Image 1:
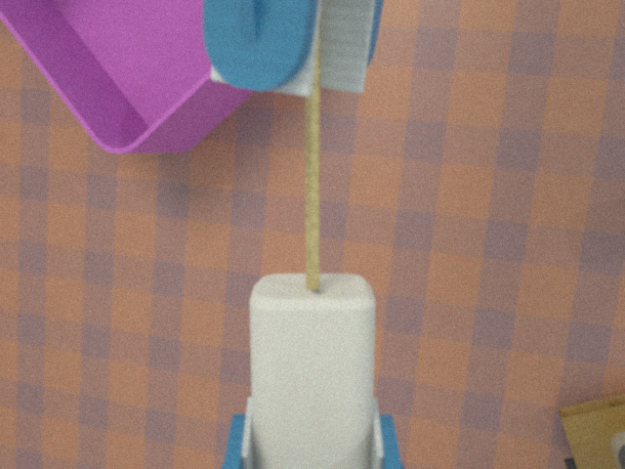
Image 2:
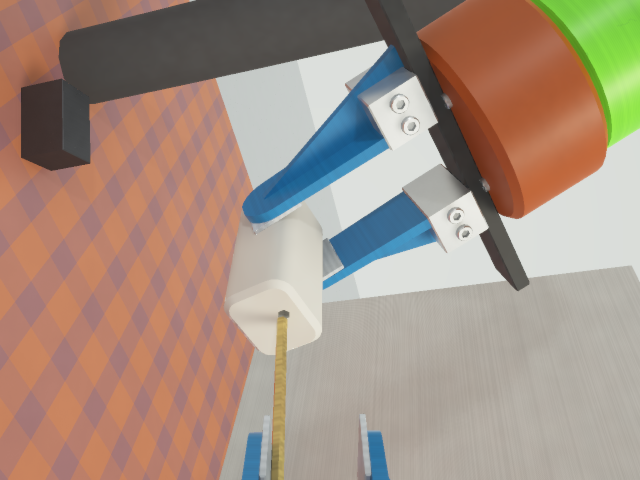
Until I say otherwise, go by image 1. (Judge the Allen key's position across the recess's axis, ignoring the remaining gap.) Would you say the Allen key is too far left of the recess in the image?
Yes

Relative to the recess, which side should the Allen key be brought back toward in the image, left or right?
Right

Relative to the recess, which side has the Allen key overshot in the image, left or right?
Left

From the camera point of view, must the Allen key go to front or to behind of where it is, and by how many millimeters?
To front, 1.4 mm

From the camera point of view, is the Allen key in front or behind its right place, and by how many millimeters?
Behind, 1.4 mm

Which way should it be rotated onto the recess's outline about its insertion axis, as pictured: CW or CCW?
CCW

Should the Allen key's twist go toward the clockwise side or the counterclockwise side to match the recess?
counterclockwise

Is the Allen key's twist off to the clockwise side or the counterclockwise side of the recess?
clockwise

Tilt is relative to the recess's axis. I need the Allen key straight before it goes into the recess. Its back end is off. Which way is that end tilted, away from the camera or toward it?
Toward the camera.

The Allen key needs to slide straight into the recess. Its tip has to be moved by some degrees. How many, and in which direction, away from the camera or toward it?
2.2 degrees, toward the camera.
